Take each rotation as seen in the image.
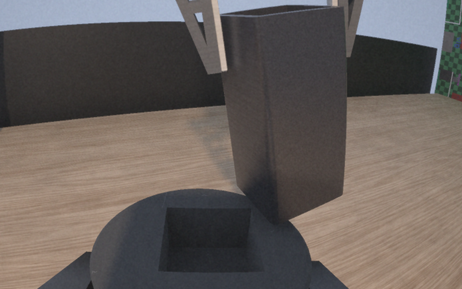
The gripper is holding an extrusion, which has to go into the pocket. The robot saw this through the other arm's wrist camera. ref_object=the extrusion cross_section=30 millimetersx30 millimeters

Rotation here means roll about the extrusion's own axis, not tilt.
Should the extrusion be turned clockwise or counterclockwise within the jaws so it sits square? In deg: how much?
Clockwise, 19.6 degrees
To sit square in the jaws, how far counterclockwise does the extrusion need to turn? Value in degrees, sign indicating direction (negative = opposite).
-19.6
